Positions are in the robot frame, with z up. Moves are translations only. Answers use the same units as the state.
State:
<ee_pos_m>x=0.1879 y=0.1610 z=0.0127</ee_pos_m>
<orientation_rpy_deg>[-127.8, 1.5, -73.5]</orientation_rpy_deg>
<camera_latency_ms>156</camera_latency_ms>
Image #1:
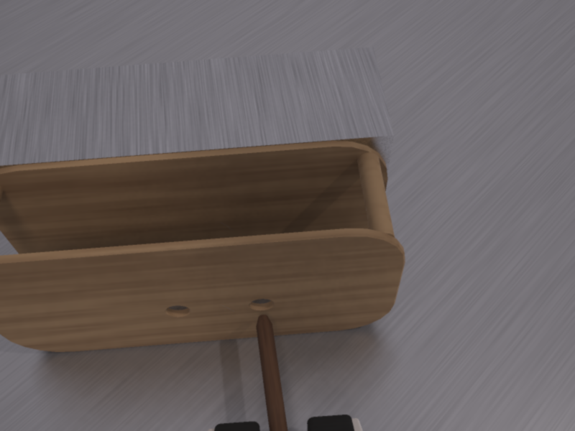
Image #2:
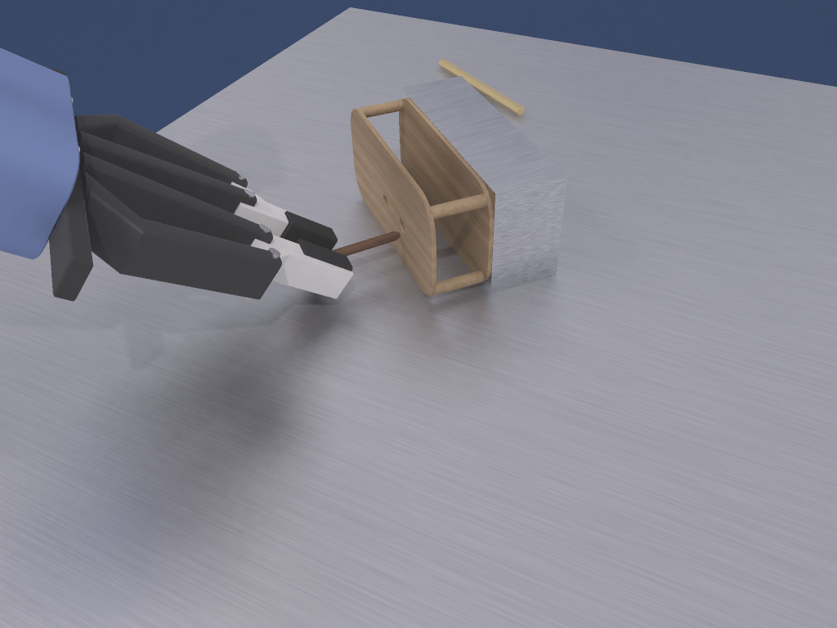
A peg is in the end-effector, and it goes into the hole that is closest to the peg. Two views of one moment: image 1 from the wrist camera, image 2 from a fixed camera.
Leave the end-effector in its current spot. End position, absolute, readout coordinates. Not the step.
x=0.1879 y=0.1610 z=0.0127
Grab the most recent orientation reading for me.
[-127.8, 1.5, -73.5]
